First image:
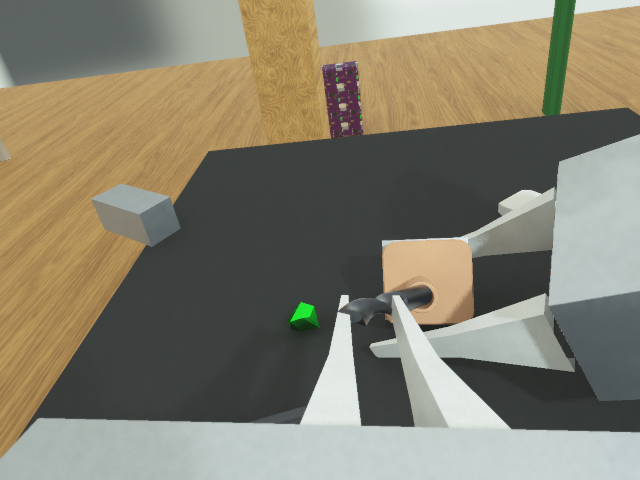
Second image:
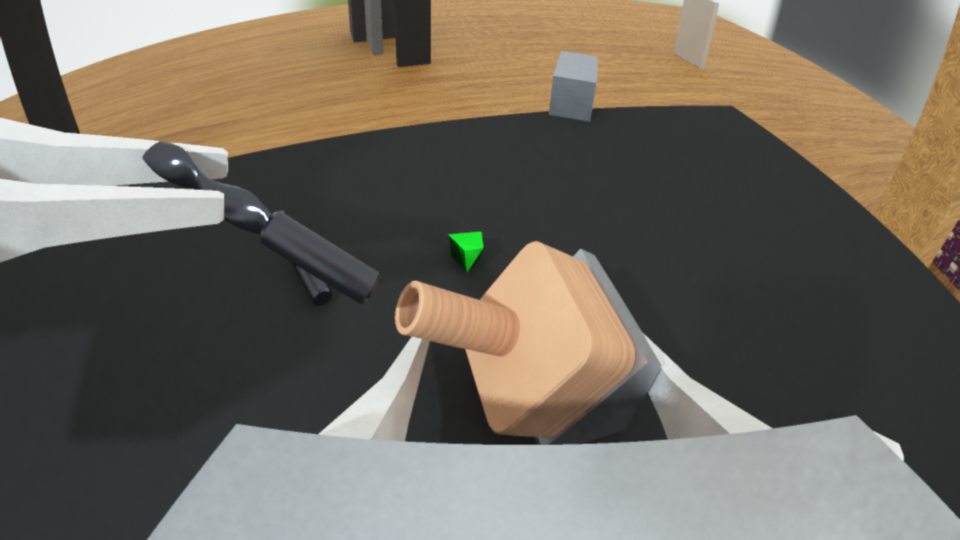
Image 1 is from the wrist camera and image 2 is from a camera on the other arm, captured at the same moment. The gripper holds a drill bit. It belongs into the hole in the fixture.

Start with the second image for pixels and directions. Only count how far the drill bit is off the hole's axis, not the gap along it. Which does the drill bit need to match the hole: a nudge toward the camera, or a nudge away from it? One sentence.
It needs a nudge away from the camera.
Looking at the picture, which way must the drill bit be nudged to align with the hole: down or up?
Down
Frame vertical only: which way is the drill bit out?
Toward the top
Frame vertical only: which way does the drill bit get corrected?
Toward the bottom
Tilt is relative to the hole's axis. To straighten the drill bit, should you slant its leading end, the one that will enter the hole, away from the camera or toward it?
away
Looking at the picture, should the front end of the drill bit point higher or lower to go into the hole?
higher
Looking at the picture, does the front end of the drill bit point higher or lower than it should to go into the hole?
lower
